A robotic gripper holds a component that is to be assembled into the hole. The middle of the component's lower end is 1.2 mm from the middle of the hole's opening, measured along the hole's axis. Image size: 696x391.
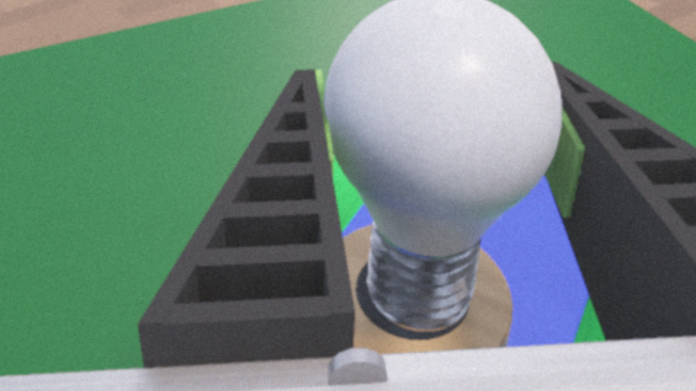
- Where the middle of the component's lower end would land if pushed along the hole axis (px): (418, 294)
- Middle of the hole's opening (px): (412, 291)
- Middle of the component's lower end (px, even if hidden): (419, 289)
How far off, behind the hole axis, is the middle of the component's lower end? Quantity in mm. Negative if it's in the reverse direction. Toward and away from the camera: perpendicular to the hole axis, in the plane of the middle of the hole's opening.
-0.5
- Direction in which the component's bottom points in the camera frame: [-0.02, 0.86, 0.50]
